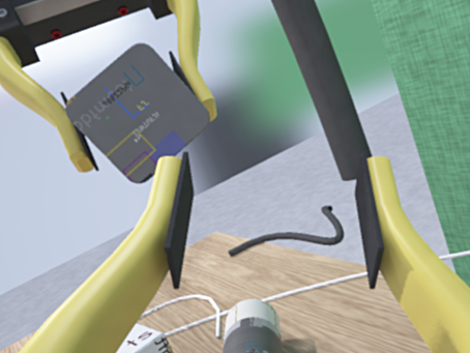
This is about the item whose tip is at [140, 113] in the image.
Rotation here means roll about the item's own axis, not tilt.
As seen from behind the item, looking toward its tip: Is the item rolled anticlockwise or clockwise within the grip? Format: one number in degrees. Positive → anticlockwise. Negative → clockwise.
-19
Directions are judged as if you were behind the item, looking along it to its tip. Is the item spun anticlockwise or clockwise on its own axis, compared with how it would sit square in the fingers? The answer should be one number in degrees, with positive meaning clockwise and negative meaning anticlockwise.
19
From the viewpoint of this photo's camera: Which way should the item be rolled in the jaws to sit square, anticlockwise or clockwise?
clockwise
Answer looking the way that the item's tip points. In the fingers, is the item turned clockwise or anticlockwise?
clockwise
